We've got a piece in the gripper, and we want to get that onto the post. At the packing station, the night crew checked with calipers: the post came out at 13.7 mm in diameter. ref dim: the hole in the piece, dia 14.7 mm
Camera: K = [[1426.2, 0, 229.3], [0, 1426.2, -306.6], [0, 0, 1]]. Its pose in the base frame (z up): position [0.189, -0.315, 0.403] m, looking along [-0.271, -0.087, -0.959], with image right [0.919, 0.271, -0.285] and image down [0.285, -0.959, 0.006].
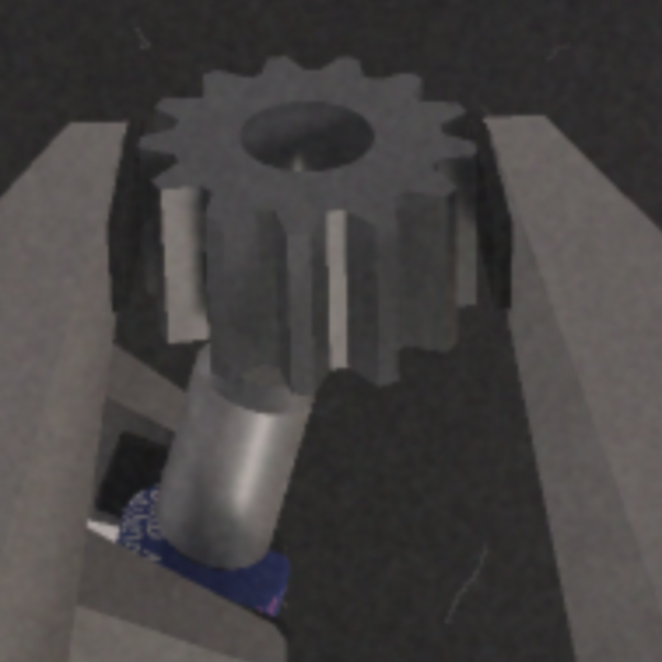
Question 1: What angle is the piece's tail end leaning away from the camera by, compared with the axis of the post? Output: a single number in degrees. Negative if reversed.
-10

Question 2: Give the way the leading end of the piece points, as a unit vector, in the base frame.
[0.25, -0.94, -0.22]

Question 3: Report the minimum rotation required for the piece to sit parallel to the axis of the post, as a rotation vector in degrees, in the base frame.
[-12, 0, -15]

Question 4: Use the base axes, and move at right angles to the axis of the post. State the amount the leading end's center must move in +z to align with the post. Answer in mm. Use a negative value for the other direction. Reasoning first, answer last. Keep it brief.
Move right ≈ -2.8 mm, along [0.99, 0.00, -0.11]
Move away from the camera ≈ -0.3 mm, along [-0.11, 0.01, -0.99]
z: -2.8 × -0.11 + -0.3 × -0.99 = 0.6 mm
Answer: +0.6

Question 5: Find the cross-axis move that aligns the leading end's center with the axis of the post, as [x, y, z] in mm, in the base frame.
[-2.8, 0.0, 0.6]

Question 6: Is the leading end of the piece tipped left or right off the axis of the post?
right

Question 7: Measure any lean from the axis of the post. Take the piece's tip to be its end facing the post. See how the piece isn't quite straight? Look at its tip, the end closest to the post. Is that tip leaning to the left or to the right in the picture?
Right

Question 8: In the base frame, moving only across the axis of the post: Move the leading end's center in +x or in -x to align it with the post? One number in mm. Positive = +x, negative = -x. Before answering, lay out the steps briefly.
Move right ≈ -2.8 mm, along [0.99, 0.00, -0.11]
Move away from the camera ≈ -0.3 mm, along [-0.11, 0.01, -0.99]
x: -2.8 × 0.99 + -0.3 × -0.11 = -2.7 mm
Answer: -2.7
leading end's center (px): [310, 280]
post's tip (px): [260, 359]
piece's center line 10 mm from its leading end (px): [308, 200]
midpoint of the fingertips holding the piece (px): [305, 153]
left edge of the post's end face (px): [219, 344]
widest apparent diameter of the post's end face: 87 px
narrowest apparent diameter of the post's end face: 46 px
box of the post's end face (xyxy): [218, 333, 301, 387]
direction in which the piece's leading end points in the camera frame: [0.04, 0.97, 0.22]
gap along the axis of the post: 10.7 mm
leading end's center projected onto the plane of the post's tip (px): [284, 367]
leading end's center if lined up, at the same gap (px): [285, 272]
